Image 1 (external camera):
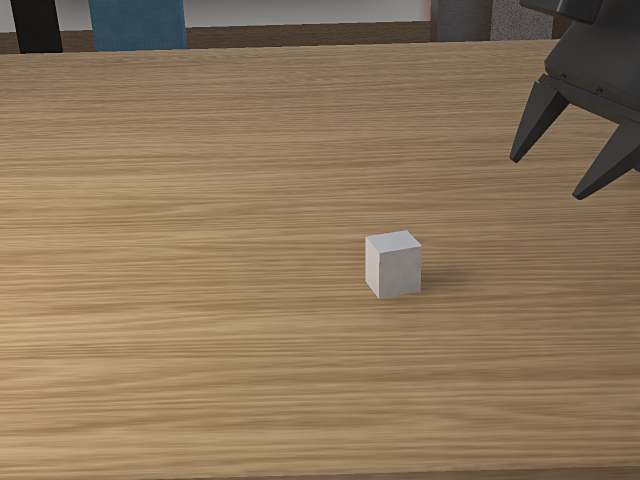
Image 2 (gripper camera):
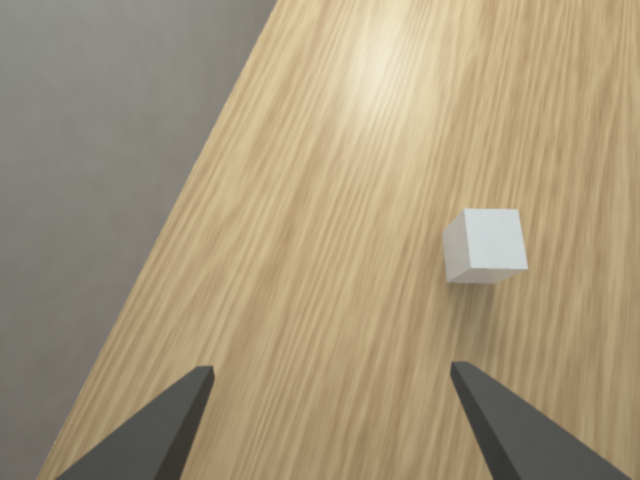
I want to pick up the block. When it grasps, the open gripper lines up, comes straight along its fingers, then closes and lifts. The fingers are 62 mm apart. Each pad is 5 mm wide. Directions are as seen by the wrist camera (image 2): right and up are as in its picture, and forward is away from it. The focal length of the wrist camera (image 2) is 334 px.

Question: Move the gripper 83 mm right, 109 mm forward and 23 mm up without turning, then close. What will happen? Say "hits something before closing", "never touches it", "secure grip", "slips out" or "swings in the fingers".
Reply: secure grip

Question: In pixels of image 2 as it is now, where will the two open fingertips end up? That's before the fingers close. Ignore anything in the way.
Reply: [413, 259] and [519, 256]

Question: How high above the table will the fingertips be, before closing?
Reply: 9 mm
